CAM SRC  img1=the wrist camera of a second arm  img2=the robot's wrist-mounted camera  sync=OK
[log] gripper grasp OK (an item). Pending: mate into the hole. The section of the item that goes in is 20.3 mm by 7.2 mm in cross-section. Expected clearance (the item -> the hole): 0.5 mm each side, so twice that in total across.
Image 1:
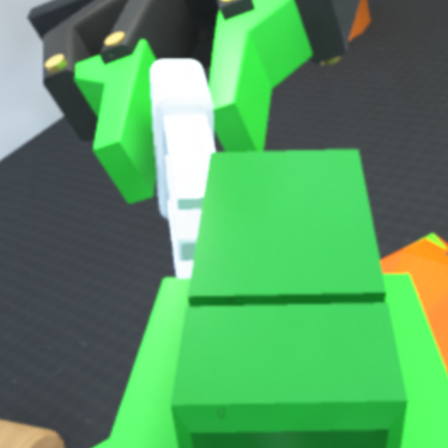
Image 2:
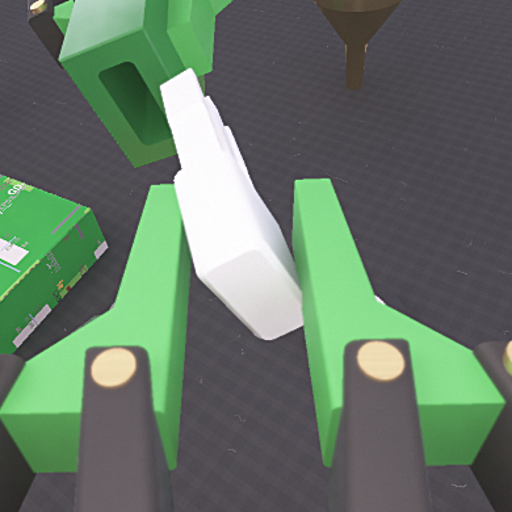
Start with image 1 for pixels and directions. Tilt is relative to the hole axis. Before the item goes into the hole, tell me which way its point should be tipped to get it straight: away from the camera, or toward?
Away
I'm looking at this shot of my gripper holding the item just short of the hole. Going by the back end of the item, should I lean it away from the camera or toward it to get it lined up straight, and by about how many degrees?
Toward the camera, 1.8°
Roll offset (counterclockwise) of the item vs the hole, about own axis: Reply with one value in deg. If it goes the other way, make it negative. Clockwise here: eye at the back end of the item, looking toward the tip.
5.1
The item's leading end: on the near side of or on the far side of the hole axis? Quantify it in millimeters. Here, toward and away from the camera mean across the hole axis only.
4.0 mm to the far side
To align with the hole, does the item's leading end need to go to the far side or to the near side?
near side
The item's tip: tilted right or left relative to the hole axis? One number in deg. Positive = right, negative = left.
10.3
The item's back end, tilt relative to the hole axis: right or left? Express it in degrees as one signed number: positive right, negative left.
-10.3
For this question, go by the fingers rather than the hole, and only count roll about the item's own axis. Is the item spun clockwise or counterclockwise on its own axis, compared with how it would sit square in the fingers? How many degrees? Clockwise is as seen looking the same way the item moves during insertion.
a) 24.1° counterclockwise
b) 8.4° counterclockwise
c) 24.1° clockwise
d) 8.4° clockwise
a
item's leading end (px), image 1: (202, 251)
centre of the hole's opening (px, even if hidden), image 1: (286, 253)
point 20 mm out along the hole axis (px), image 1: (284, 183)
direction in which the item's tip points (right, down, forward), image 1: [0.19, 0.63, -0.76]
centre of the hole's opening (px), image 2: (138, 106)
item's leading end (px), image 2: (197, 110)
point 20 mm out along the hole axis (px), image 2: (132, 169)
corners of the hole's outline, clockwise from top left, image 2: (95, 73), (131, 59), (176, 136), (144, 147)
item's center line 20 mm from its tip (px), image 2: (218, 170)
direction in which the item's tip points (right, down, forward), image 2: [-0.22, -0.69, 0.69]
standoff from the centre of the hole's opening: 4.8 mm
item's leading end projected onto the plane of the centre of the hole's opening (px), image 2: (197, 96)
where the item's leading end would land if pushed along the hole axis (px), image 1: (199, 269)
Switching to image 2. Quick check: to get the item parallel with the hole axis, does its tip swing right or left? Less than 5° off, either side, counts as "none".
right
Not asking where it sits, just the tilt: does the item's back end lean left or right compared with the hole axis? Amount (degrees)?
9.6° right
